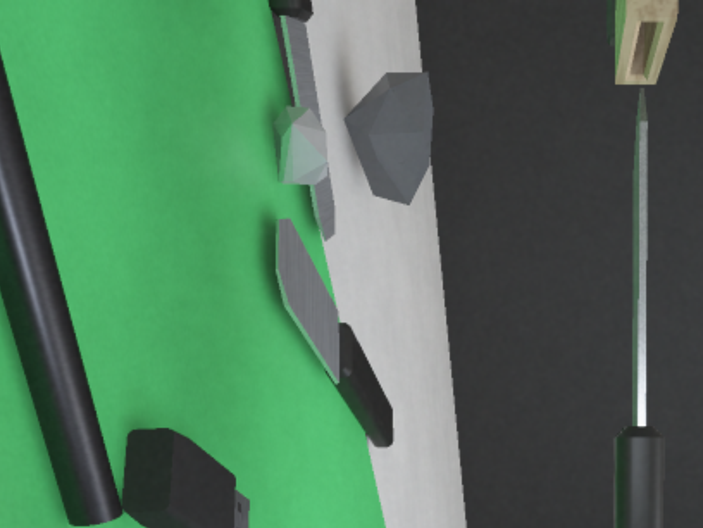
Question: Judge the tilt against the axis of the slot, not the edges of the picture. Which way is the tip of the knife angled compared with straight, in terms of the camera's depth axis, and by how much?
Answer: Away from the camera, 7°

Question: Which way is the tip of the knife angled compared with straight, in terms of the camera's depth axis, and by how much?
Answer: Away from the camera, 7°

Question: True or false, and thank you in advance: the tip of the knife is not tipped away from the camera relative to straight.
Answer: False

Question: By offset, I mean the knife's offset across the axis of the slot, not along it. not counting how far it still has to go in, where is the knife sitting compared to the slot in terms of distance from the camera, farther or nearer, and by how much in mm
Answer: farther, 5.0 mm

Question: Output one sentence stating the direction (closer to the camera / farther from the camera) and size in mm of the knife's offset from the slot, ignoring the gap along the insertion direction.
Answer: The knife is 5.0 mm farther from the camera.
